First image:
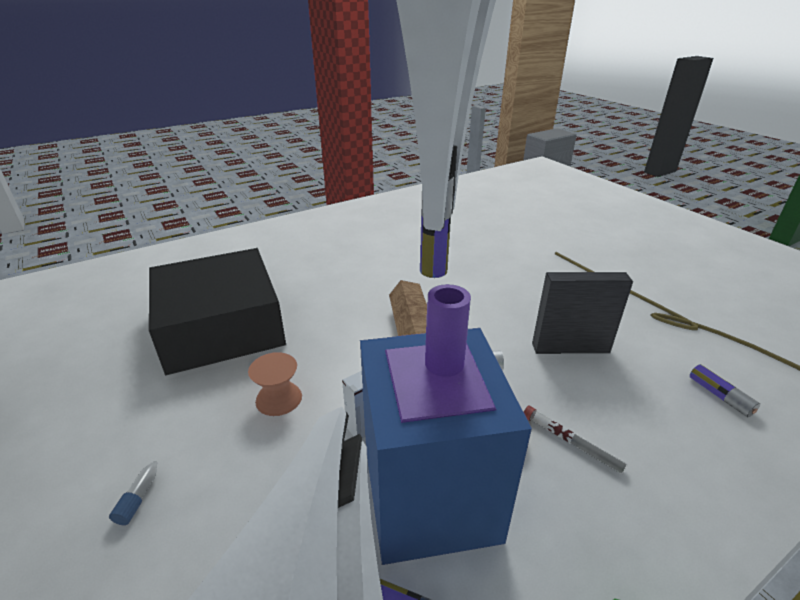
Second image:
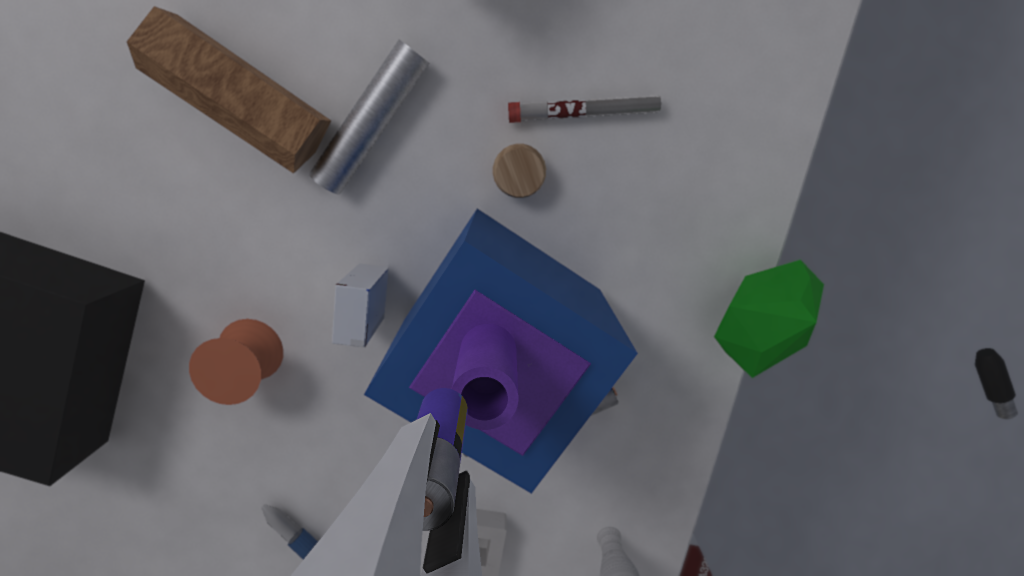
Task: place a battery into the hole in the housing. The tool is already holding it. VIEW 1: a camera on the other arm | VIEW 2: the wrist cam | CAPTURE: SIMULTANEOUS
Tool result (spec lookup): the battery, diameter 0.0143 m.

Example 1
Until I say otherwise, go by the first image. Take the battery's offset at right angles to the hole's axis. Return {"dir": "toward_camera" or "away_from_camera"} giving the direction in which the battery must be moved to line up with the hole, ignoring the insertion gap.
{"dir": "toward_camera"}
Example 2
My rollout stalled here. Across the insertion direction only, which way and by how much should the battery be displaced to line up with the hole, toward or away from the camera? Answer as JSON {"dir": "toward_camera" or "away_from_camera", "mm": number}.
{"dir": "toward_camera", "mm": 8.3}
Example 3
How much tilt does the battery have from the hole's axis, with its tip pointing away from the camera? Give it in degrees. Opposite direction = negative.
0.0
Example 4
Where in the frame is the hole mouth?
(449, 295)
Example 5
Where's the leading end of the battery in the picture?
(433, 271)
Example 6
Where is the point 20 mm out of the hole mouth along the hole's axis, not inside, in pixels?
(451, 261)
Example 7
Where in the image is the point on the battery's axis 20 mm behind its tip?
(435, 236)
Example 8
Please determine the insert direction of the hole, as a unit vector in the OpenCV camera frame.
[0.00, 0.83, 0.56]
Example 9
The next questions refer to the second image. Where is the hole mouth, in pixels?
(484, 398)
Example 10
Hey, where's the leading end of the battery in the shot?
(444, 409)
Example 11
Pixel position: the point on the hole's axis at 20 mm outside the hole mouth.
(481, 427)
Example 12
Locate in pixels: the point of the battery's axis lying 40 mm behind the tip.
(428, 480)
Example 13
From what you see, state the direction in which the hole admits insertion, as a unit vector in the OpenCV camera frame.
[-0.01, -0.25, 0.97]
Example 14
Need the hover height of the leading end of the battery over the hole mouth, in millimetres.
8.8 mm
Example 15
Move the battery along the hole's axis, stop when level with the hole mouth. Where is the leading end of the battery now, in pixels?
(447, 397)
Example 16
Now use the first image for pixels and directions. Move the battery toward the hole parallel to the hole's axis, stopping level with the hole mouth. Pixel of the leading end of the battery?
(432, 286)
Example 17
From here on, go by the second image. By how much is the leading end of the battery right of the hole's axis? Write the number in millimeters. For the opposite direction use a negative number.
-11.9
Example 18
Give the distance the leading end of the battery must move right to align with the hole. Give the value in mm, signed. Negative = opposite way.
11.9
